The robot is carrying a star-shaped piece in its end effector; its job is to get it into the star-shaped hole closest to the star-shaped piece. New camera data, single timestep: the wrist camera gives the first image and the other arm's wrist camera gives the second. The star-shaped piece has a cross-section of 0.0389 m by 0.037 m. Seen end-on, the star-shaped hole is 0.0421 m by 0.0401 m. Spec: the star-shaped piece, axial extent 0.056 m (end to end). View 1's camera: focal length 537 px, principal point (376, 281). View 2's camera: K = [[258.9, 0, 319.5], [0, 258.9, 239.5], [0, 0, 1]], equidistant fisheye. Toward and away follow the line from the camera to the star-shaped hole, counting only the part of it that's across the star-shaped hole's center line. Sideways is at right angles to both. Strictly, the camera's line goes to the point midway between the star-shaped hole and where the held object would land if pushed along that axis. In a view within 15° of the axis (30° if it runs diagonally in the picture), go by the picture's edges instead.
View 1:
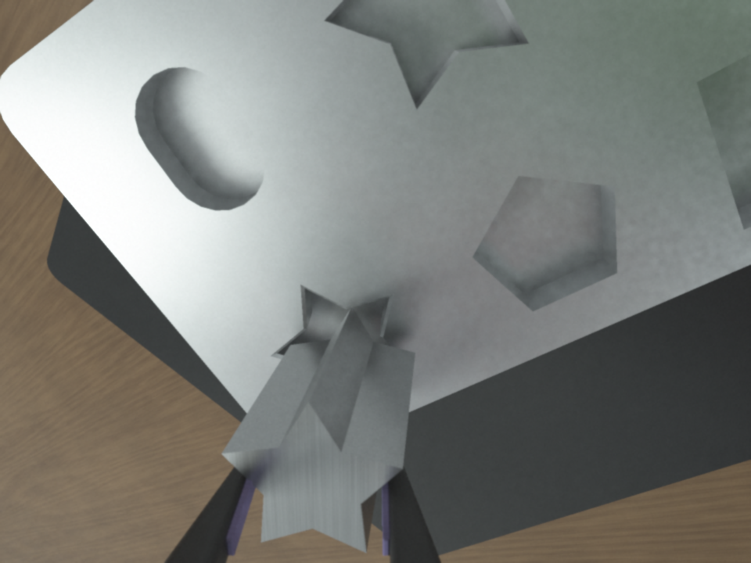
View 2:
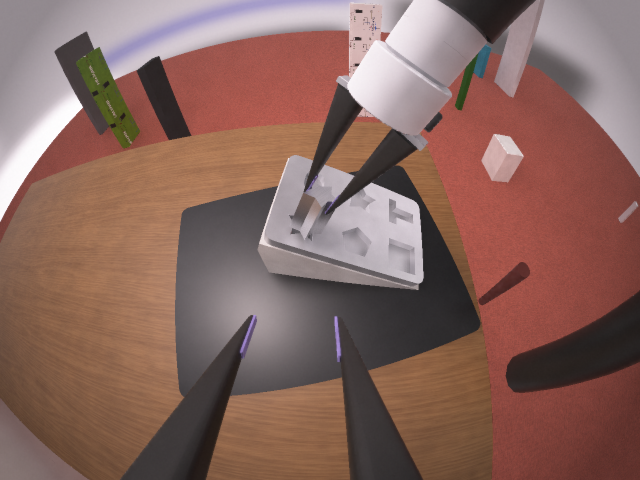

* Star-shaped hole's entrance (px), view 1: (342, 344)
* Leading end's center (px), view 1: (352, 367)
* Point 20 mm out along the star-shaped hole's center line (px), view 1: (335, 381)
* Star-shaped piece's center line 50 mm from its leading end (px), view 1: (317, 469)
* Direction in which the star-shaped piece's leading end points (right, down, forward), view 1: [0.12, -0.31, 0.94]
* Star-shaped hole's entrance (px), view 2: (304, 224)
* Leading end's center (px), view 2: (305, 226)
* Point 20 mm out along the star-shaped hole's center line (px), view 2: (309, 215)
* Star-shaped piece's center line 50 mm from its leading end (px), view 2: (319, 197)
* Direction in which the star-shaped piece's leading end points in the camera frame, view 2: [-0.34, 0.57, 0.75]
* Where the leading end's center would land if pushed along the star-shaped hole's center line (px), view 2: (304, 228)
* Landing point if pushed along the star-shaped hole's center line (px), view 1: (353, 357)

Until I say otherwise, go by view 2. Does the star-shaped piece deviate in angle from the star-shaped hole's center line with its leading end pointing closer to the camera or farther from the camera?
Closer

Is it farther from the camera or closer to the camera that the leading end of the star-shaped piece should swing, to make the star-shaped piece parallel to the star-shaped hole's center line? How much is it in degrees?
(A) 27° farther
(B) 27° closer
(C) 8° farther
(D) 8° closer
C

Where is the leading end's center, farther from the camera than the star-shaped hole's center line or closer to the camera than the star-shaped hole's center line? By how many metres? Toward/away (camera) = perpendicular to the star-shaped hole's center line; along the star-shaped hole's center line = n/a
Closer, 0.0056 m

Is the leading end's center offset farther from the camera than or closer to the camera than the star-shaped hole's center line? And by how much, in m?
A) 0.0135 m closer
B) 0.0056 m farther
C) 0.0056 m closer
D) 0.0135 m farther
C

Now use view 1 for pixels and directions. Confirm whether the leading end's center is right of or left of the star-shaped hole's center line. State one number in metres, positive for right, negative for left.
0.0042
